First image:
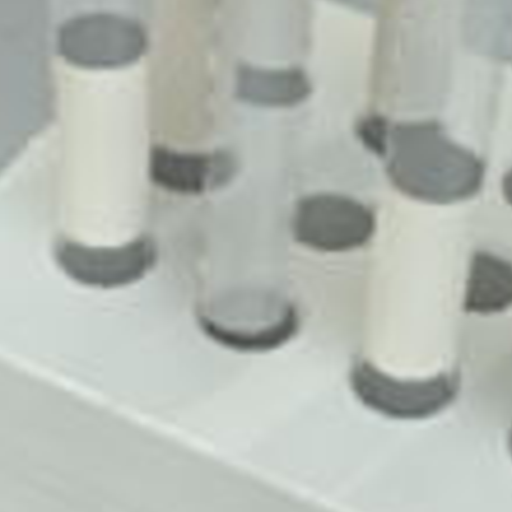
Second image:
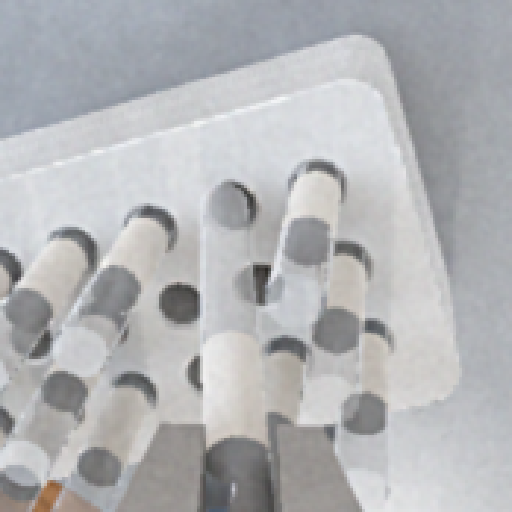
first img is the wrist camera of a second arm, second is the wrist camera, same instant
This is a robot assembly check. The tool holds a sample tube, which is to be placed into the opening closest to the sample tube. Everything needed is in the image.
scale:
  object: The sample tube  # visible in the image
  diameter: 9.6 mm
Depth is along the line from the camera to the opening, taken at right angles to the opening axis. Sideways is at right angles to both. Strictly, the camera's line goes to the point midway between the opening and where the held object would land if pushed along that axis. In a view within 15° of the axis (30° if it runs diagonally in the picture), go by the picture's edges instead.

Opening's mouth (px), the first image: (250, 312)
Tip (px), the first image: (243, 312)
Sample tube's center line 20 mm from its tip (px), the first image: (255, 137)
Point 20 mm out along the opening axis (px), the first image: (259, 168)
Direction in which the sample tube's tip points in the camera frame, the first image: [-0.06, 0.84, 0.54]
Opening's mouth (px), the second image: (232, 208)
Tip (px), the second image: (223, 201)
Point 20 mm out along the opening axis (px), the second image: (216, 247)
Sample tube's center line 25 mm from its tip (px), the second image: (227, 275)
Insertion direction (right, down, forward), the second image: [0.13, -0.41, 0.90]
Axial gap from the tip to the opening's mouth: 2.6 mm
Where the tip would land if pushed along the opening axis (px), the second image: (225, 197)
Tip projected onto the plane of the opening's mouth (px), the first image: (242, 329)
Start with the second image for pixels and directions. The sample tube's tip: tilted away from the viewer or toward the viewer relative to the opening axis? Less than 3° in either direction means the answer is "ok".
Toward
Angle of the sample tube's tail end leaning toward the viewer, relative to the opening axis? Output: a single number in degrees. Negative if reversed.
-7
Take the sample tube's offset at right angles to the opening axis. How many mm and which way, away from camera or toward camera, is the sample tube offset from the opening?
1.7 mm toward the camera.
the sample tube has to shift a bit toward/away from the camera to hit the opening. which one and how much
away, 1.7 mm
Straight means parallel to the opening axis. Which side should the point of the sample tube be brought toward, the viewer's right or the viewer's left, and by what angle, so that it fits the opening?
The viewer's right, 14°
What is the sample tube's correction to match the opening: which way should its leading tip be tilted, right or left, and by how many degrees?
Right, 14 degrees
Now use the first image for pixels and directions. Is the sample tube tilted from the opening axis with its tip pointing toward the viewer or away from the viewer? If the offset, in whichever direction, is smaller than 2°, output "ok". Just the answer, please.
Toward
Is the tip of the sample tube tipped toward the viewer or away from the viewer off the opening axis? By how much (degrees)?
15° toward
